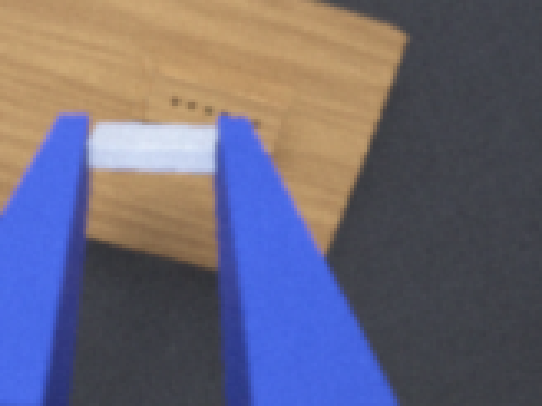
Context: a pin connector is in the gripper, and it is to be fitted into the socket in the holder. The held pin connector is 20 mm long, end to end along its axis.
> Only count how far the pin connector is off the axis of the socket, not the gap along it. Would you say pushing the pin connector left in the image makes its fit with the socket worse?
Yes
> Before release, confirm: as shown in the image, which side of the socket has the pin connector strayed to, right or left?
Left
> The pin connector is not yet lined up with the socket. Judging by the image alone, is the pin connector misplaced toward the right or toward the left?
Toward the left
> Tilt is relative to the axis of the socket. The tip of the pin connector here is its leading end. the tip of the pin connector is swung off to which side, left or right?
right
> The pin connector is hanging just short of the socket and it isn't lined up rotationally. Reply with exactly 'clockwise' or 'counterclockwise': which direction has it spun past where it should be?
counterclockwise
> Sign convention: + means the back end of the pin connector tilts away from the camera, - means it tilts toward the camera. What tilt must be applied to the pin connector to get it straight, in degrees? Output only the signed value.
+3
